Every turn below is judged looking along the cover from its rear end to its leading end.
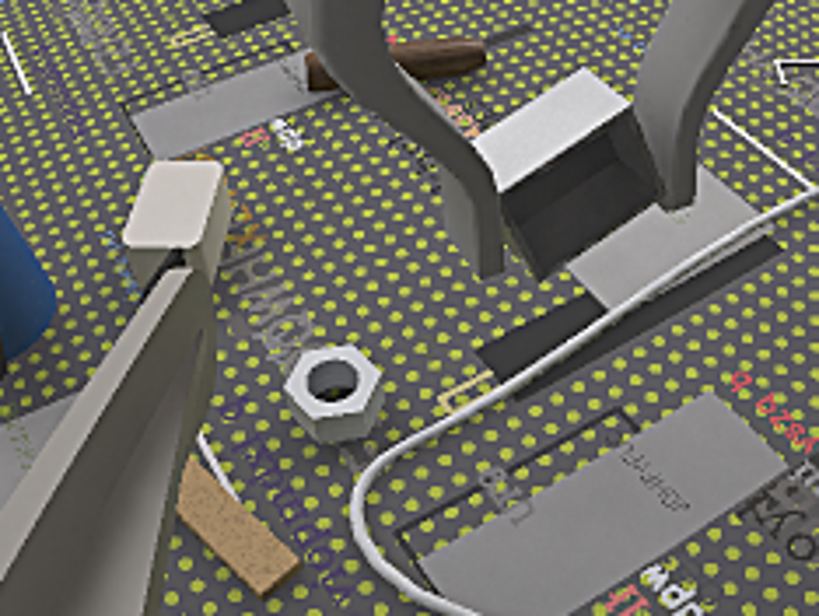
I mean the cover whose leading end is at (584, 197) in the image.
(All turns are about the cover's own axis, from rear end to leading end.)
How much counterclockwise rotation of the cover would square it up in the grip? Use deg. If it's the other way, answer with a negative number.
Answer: 19
